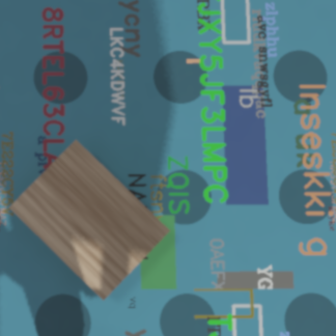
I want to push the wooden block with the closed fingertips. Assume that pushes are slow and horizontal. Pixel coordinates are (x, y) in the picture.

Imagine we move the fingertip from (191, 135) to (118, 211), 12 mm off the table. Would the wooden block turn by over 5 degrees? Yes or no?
Yes
